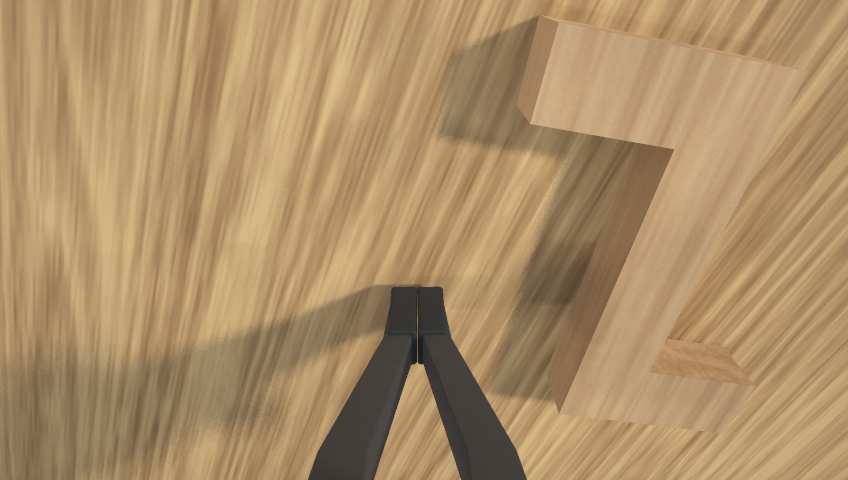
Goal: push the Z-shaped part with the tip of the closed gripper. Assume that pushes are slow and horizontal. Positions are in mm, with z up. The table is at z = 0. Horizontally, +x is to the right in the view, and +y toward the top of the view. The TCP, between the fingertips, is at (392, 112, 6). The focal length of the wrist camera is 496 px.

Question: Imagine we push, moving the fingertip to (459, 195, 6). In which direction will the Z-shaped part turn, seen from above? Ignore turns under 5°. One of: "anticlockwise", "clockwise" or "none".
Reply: clockwise
